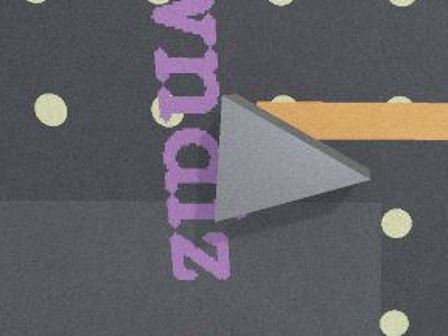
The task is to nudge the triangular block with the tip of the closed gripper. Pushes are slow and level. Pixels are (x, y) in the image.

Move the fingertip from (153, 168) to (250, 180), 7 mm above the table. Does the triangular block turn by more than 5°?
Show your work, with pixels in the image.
In the image, it goes mostly right.
The center of mass is at (274, 162).
The push's line passes below the center of mass.
Pushing right, below the center of mass, turns it counterclockwise.
Answer: Yes.
